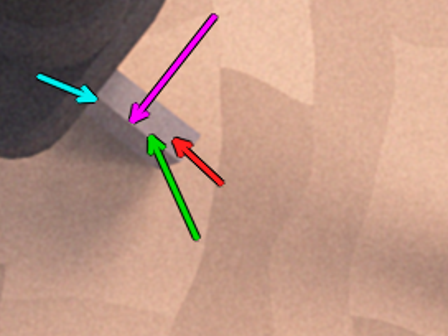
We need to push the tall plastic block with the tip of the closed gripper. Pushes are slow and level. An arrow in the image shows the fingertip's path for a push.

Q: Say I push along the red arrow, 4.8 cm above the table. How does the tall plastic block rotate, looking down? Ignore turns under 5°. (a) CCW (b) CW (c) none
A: c
